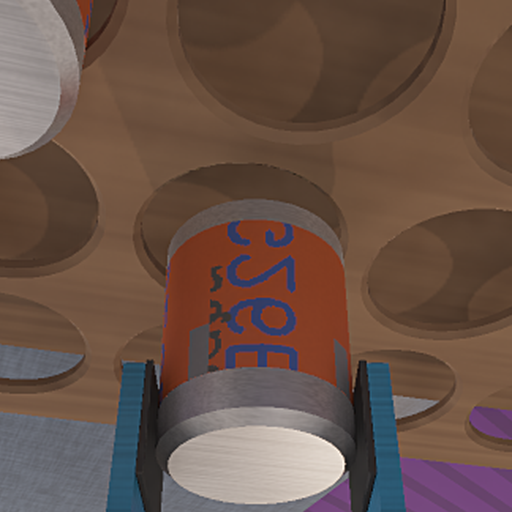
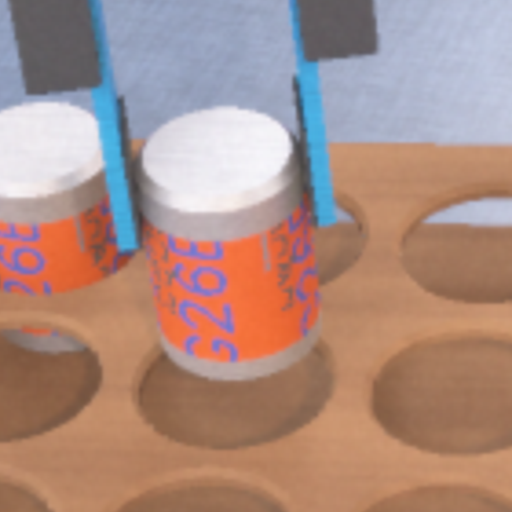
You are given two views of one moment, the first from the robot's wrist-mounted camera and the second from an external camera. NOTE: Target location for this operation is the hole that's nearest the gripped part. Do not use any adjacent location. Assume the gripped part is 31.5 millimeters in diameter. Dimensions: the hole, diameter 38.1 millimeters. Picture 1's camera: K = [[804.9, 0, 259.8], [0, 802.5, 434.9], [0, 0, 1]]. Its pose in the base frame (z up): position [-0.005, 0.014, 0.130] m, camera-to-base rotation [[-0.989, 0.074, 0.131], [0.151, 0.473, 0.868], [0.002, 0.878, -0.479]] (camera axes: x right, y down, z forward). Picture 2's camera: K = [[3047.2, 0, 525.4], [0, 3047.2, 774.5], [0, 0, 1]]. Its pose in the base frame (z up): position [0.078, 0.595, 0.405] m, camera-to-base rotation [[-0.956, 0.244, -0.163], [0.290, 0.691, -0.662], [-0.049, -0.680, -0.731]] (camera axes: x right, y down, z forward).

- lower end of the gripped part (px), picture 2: x=242, y=335
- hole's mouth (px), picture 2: x=234, y=380
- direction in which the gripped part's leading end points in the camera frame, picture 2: [0.04, 0.68, 0.73]
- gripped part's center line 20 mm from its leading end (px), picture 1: x=255, y=345

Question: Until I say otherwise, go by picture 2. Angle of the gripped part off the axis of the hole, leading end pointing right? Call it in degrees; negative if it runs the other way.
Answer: 0

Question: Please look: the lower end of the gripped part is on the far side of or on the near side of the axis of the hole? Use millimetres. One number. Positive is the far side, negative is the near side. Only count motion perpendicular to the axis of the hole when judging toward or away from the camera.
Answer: 5

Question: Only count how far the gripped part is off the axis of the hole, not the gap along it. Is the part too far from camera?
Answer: Yes
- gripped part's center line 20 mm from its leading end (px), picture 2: x=231, y=253
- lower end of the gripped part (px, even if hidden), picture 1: x=255, y=254
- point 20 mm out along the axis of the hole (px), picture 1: x=239, y=330
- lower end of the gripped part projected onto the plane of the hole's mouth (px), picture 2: x=246, y=362
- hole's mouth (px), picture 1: x=240, y=245
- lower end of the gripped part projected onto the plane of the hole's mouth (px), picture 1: x=255, y=226
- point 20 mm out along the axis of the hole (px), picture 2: x=222, y=299

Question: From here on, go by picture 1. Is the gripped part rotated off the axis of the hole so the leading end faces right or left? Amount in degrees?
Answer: 0 deg

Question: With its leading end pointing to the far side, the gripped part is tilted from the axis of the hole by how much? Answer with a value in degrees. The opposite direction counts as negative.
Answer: 0
